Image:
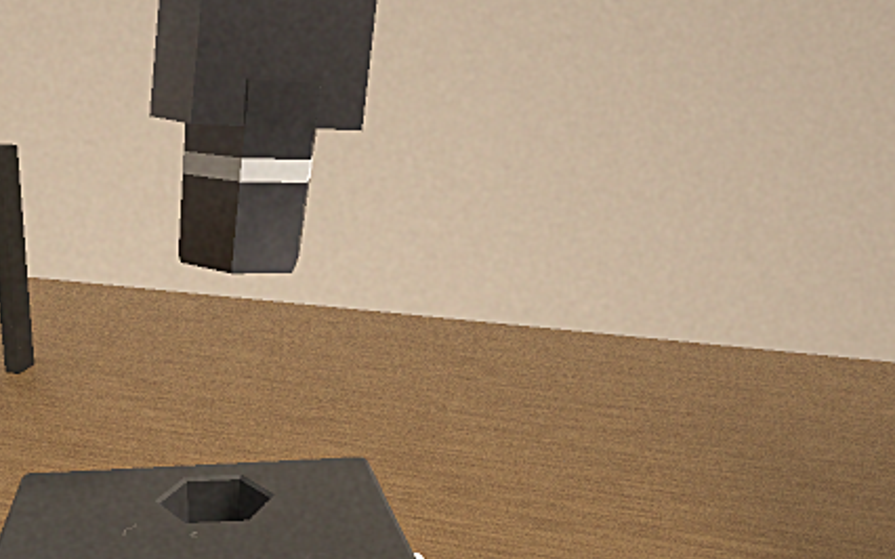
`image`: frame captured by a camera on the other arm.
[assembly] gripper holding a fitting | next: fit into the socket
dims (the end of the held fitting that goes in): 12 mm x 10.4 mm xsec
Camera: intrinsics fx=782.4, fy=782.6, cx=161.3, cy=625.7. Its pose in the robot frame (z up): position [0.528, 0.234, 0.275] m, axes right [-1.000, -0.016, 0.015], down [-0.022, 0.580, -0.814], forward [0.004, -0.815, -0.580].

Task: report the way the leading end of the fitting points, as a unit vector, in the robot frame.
[0.03, 0.01, -1.00]

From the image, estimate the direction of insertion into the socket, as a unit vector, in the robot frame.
[-0.08, 0.00, -1.00]

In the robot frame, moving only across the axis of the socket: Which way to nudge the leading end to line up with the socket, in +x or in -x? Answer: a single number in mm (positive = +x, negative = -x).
+2.7

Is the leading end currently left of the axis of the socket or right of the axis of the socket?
right

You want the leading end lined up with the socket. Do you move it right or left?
left

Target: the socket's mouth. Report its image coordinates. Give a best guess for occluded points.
[214, 497]

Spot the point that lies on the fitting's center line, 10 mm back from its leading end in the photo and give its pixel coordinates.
[252, 133]

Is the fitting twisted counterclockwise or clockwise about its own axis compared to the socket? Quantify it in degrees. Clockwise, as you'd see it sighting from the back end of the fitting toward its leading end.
20 degrees counterclockwise

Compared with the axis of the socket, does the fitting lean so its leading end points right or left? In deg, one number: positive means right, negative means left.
-6

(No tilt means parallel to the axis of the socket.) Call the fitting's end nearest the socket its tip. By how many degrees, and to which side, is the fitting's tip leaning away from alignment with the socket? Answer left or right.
6 degrees, left

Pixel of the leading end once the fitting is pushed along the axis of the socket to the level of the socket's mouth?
[240, 500]

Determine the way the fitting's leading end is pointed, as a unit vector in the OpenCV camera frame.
[-0.05, 0.82, 0.58]

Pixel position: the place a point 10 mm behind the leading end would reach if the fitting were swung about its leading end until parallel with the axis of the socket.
[239, 133]

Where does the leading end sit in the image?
[239, 261]

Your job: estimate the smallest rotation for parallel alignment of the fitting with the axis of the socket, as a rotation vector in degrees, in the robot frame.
[0, 6, 0]
